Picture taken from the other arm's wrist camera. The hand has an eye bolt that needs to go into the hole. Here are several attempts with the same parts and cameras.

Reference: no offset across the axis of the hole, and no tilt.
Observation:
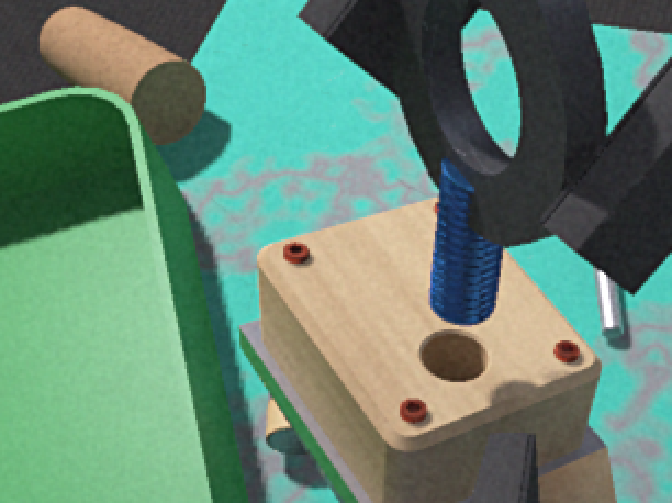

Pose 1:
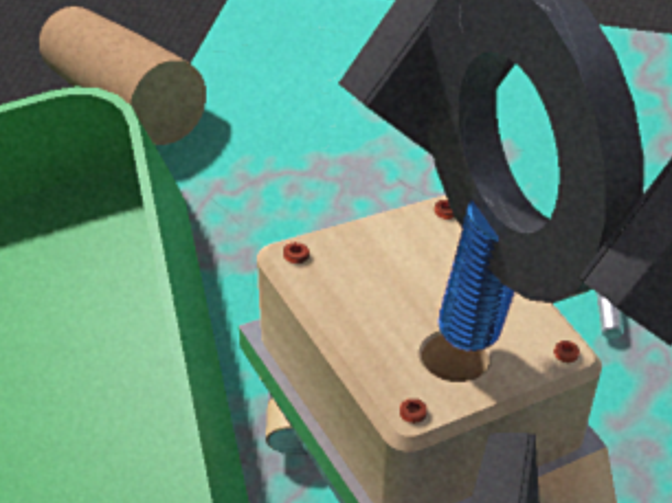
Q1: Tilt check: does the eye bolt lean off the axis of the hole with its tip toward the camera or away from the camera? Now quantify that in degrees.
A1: Away, 5.8°
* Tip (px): (469, 326)
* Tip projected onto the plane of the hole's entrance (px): (466, 348)
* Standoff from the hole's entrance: 4.8 mm

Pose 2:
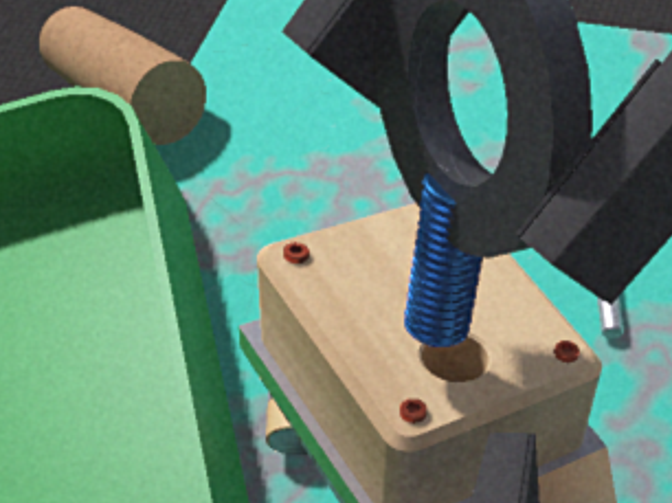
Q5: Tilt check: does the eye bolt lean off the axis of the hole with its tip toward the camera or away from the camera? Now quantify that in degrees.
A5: Toward, 6.1°
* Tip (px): (436, 327)
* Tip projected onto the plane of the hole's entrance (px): (433, 360)
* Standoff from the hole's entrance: 7.2 mm

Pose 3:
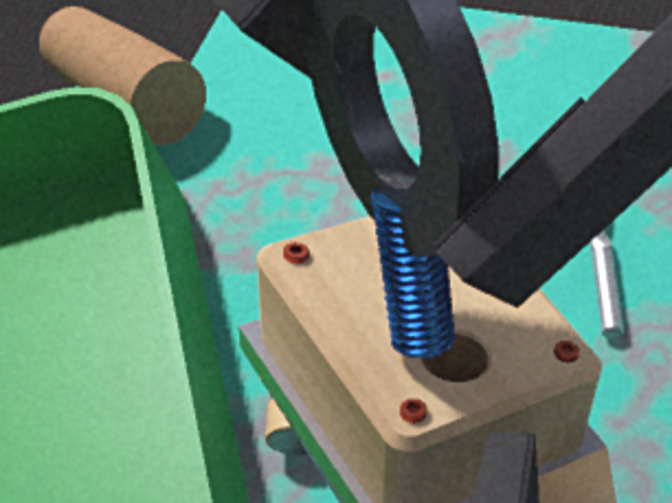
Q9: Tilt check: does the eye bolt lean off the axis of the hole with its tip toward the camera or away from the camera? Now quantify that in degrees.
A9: Toward, 10.0°
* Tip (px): (423, 340)
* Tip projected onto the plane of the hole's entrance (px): (422, 352)
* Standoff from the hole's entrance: 2.7 mm

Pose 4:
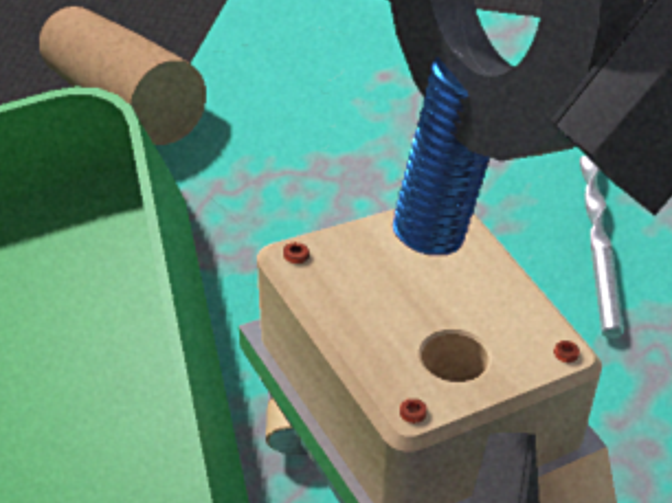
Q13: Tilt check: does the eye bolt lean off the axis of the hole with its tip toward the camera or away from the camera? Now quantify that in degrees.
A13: Toward, 2.0°
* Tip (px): (428, 233)
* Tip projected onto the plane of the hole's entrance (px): (415, 374)
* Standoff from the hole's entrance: 28.0 mm

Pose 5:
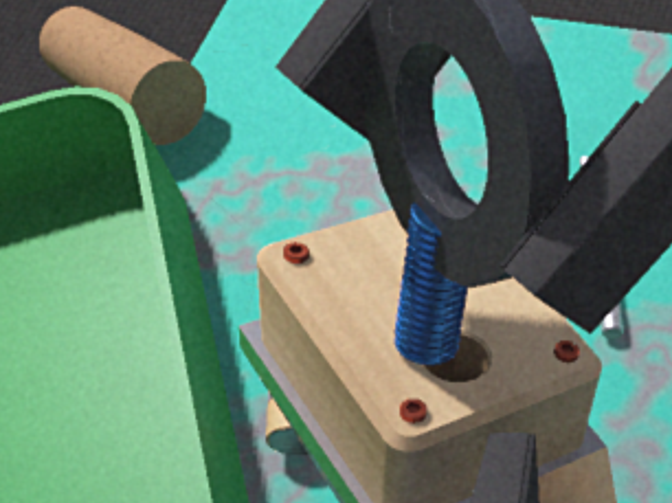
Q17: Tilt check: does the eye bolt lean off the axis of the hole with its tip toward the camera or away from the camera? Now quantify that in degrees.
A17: Toward, 3.8°
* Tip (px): (425, 345)
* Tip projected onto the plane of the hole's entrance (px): (425, 347)
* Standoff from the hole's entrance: 0.5 mm

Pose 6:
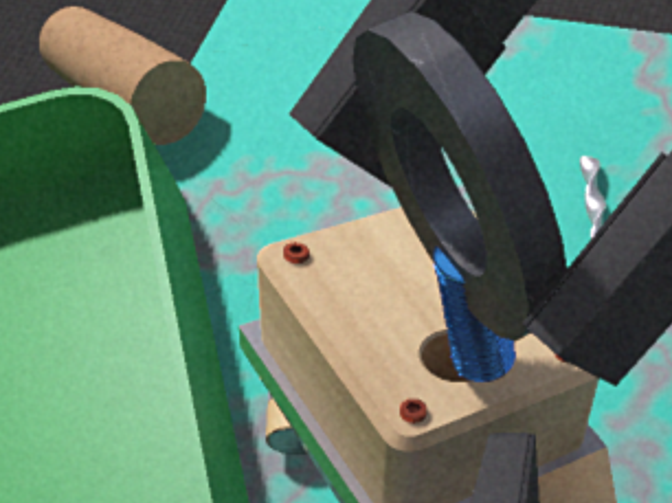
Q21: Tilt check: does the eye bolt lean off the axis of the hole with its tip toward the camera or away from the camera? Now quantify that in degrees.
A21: Away, 10.3°
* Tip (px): (484, 357)
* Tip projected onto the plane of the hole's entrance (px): (483, 363)
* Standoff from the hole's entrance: 1.5 mm

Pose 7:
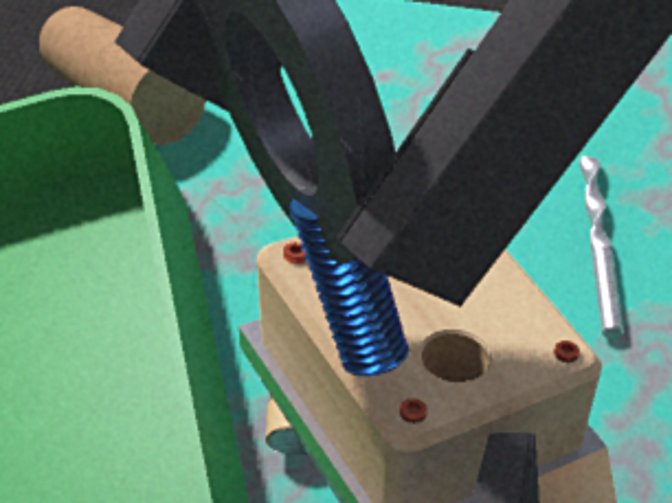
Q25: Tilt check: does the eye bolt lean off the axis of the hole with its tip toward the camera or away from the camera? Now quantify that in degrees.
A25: Toward, 12.8°
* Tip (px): (376, 358)
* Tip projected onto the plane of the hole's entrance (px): (374, 393)
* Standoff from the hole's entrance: 7.6 mm
